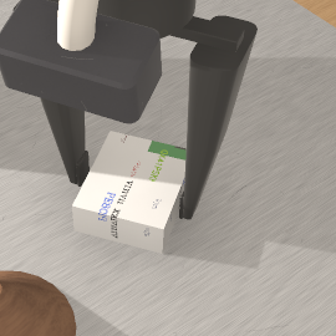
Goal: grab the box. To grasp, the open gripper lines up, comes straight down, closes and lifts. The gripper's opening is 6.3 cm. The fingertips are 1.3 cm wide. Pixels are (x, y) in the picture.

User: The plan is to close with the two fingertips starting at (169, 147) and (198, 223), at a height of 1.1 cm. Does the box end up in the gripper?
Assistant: No
